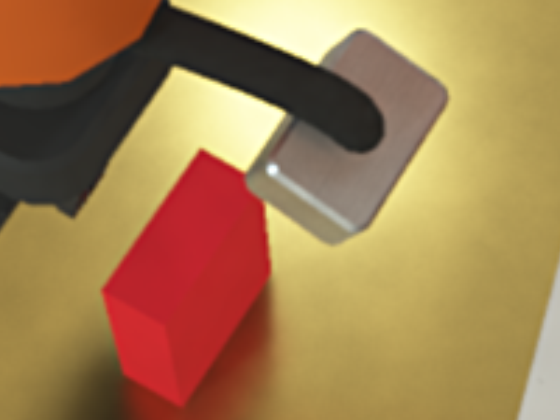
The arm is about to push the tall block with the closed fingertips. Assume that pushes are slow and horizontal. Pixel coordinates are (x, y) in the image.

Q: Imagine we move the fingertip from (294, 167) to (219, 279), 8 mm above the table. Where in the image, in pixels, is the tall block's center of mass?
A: (190, 280)

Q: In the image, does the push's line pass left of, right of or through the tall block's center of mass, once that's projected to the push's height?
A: Through it

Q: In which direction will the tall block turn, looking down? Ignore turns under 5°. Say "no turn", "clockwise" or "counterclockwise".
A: no turn
